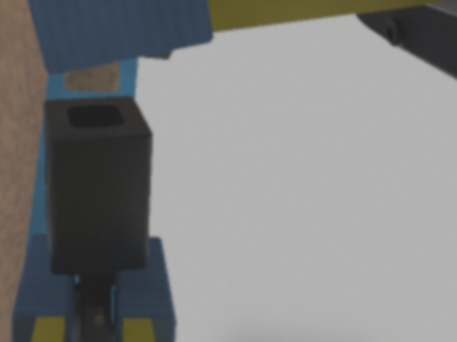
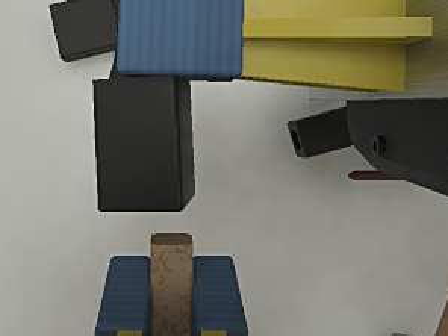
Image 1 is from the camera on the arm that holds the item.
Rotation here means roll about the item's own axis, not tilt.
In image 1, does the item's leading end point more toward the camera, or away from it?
Toward
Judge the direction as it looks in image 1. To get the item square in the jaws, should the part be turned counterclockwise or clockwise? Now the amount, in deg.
9 degrees clockwise
